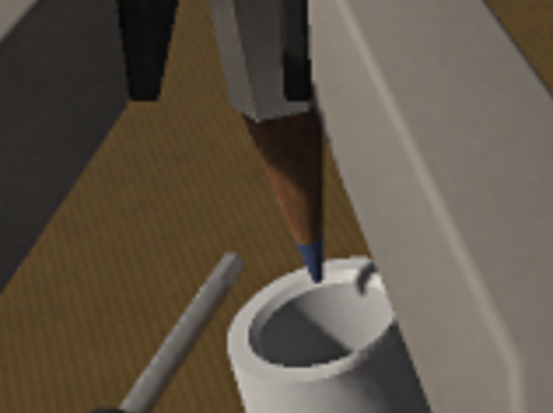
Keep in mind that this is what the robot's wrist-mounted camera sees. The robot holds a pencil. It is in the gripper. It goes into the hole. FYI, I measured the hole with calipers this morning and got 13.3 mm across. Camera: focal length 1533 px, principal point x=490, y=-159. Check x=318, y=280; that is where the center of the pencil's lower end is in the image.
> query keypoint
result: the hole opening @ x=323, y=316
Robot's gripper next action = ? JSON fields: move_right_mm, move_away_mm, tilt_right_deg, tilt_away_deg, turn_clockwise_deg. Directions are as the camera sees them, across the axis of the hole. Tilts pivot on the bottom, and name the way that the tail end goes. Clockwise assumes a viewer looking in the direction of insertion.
{"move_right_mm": -0.4, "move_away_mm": -3.1, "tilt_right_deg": -3, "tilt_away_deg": 1, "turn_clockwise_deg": 0}
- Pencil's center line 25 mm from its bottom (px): x=273, y=55
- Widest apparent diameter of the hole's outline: 139 px
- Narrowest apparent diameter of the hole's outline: 77 px
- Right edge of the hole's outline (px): x=388, y=295
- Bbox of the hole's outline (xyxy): [257, 275, 390, 361]
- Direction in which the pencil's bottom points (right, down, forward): [0.13, 0.94, 0.31]
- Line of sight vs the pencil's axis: 57 deg
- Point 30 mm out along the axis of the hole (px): x=249, y=43
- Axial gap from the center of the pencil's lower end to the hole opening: 2 mm
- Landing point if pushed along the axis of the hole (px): x=322, y=298
